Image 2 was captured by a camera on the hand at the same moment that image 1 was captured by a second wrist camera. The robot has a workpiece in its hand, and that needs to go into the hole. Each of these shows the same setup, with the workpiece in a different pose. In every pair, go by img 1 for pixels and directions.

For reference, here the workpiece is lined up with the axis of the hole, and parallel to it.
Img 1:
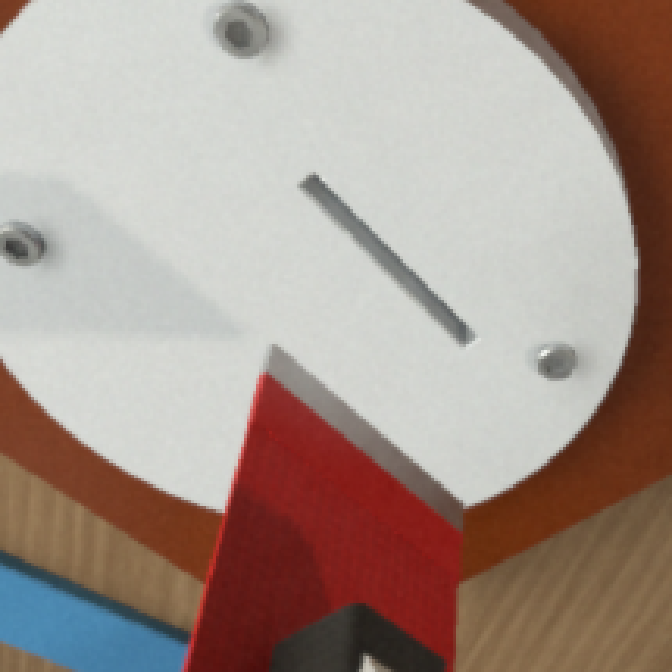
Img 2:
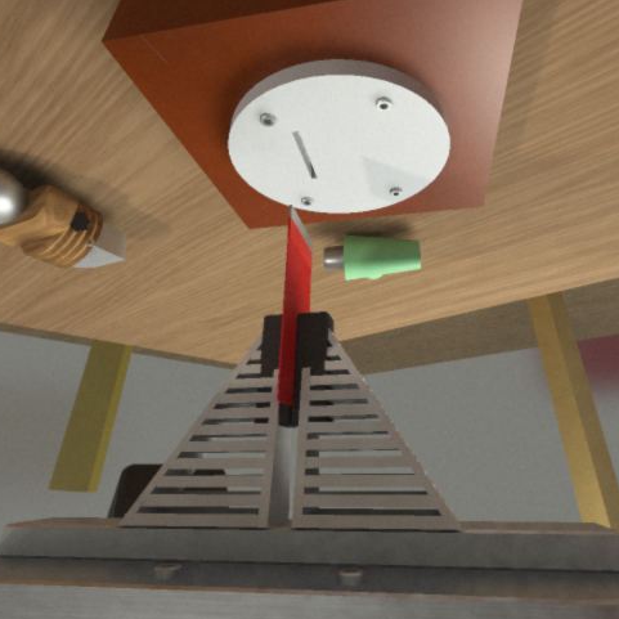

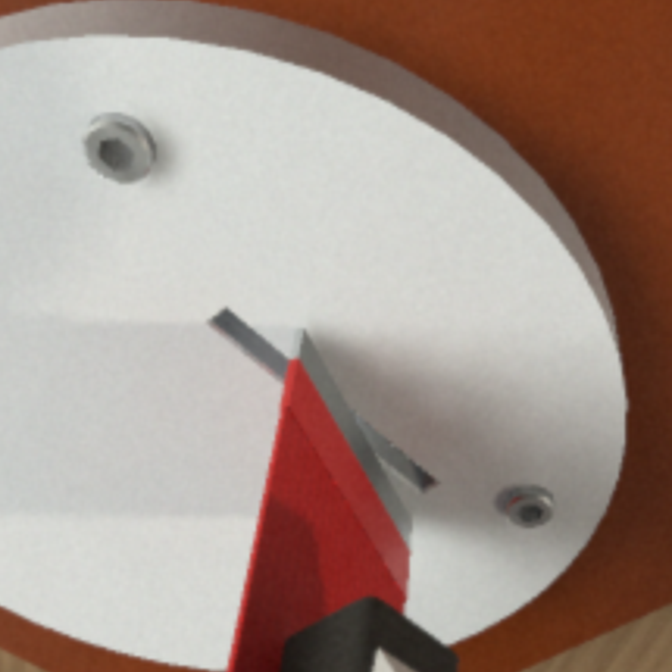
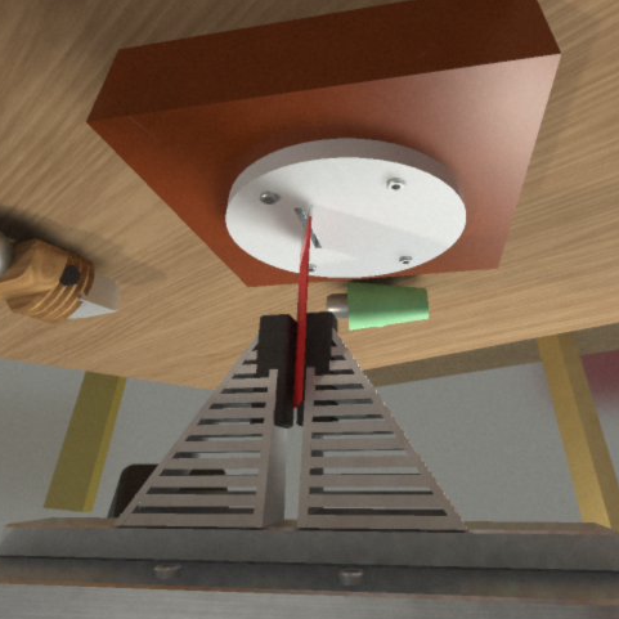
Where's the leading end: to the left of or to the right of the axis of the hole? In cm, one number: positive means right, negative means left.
0.3

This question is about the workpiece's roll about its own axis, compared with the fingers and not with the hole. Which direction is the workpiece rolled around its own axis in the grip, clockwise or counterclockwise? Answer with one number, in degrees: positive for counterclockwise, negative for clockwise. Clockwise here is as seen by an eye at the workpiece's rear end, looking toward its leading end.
-21

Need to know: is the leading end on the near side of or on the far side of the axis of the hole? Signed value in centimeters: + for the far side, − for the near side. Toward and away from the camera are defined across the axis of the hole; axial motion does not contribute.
0.2

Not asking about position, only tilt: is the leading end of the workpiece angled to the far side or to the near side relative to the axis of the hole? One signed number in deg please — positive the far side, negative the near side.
1
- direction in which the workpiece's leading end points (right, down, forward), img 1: [0.00, -0.73, 0.69]

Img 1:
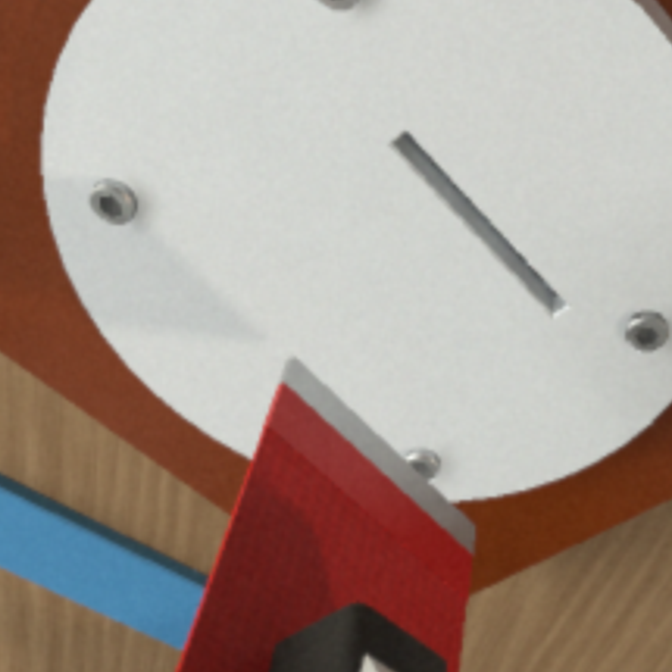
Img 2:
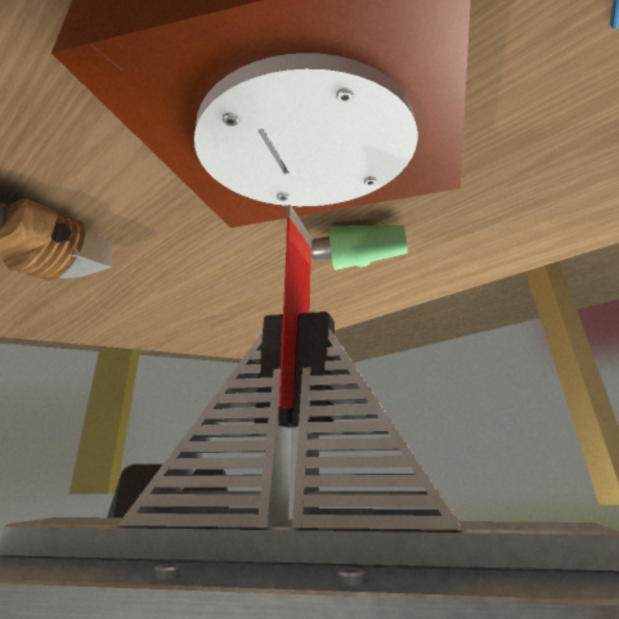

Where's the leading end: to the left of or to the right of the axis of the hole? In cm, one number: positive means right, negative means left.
-0.5

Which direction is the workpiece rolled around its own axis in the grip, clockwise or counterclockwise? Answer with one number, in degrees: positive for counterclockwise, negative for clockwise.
0

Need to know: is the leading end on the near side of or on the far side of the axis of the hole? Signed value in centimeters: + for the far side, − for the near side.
0.7

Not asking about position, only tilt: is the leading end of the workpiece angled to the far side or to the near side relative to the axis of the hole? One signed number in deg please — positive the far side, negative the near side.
4
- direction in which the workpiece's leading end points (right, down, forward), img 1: [0.06, -0.67, 0.74]

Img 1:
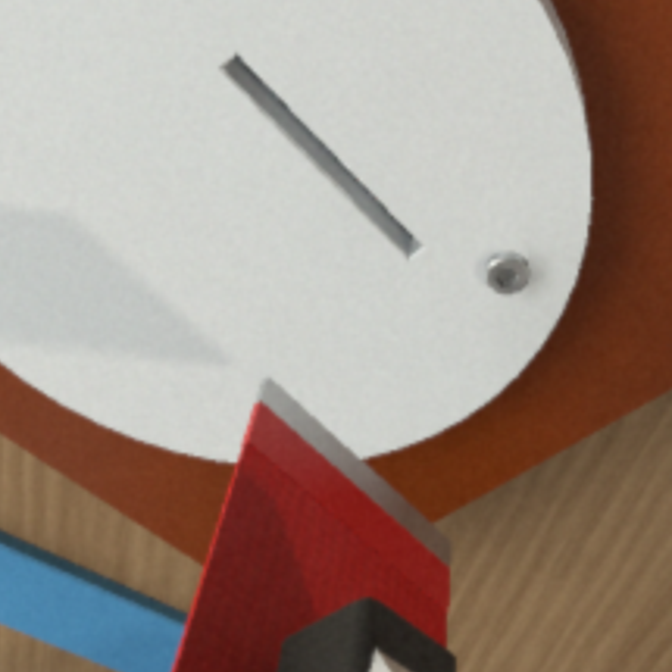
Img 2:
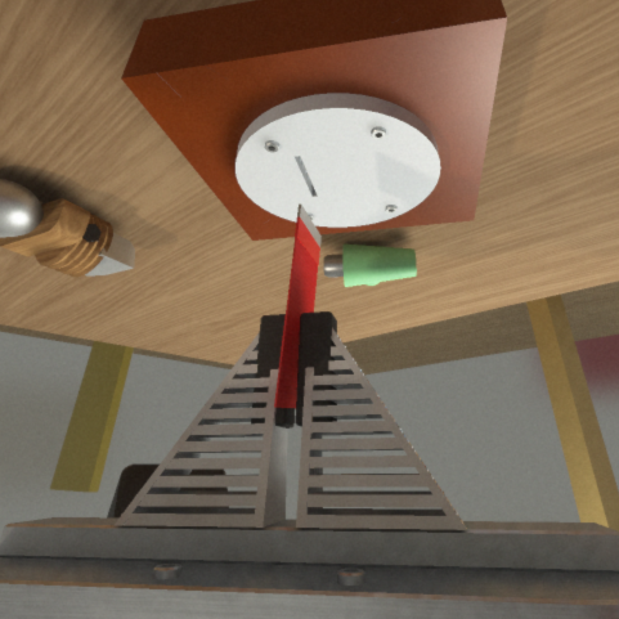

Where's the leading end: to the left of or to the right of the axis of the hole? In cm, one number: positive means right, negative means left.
0.8

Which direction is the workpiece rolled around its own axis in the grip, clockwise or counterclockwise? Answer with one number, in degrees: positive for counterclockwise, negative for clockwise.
0

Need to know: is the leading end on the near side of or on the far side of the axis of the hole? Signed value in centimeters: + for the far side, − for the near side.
1.4

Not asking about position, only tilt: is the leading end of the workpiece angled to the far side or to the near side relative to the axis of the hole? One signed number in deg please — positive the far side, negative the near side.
7
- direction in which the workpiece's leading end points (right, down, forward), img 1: [-0.01, -0.63, 0.78]

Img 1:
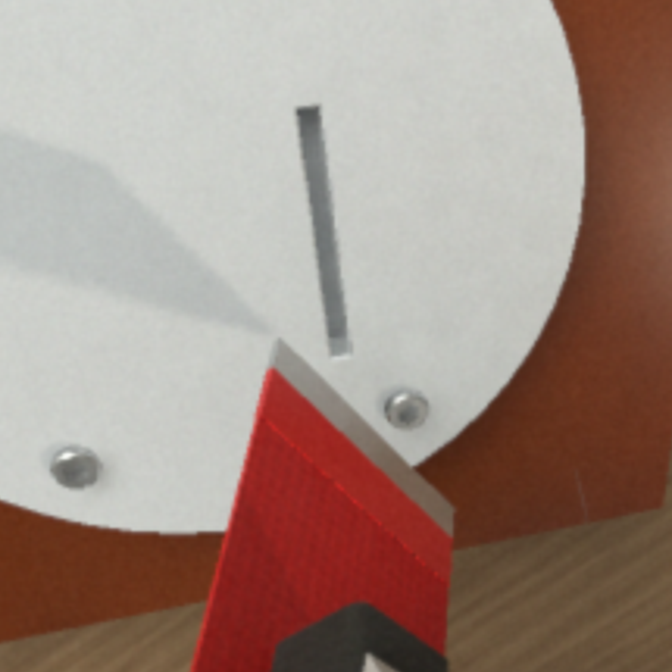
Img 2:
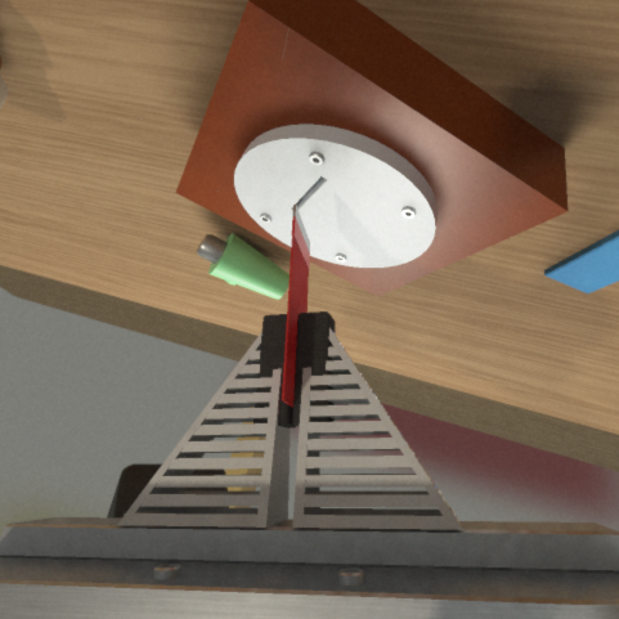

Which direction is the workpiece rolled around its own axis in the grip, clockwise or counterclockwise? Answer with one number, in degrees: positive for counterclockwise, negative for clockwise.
-5

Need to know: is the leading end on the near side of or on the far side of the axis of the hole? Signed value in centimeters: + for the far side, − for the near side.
1.0

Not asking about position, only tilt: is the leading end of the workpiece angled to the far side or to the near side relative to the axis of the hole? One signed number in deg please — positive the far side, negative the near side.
-1
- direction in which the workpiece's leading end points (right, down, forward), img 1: [0.01, -0.72, 0.69]
